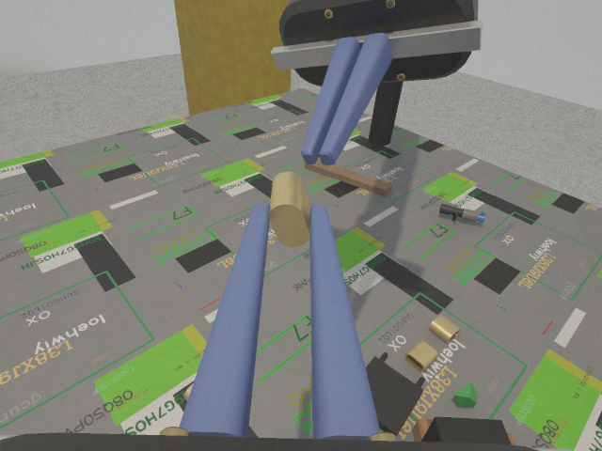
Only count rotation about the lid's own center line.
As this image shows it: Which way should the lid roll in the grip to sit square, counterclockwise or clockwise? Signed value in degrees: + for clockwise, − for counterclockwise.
19
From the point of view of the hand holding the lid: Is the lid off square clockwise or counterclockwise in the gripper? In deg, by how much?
Counterclockwise, 19°
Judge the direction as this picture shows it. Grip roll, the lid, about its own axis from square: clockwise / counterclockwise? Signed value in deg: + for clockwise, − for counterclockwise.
-19
